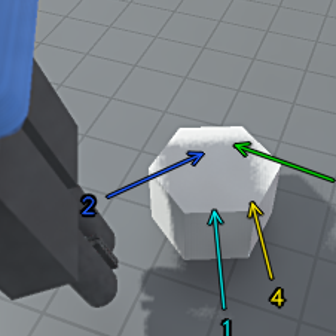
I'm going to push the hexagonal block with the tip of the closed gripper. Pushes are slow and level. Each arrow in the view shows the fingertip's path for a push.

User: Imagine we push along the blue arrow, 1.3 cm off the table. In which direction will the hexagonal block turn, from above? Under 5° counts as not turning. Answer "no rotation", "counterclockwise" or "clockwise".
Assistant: clockwise
